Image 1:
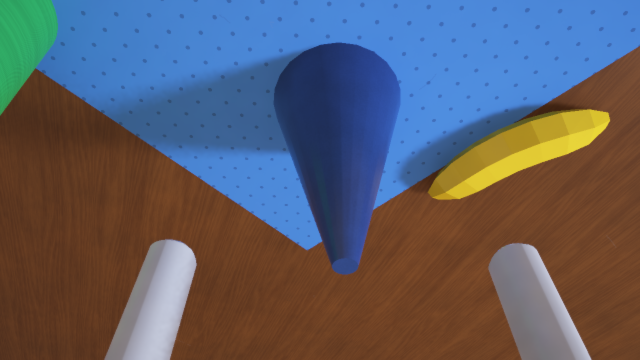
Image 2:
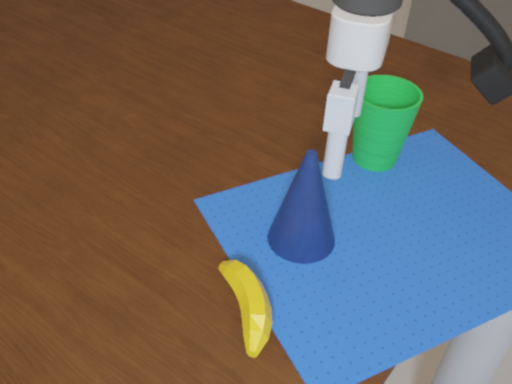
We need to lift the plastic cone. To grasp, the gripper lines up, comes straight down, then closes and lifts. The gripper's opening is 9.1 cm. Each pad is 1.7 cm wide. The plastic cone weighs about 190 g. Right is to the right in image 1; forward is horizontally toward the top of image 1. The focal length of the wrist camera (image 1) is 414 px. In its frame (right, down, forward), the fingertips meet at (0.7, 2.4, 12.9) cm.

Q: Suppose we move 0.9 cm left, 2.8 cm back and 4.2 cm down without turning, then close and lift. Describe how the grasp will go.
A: It's held firmly, and lifts cleanly.

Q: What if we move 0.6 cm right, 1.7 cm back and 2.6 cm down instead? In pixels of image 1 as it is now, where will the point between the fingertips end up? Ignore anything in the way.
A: (355, 229)

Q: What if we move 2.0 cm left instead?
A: (279, 255)

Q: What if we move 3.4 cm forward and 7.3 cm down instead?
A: (339, 51)

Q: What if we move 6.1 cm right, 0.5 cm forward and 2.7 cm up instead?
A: (587, 327)
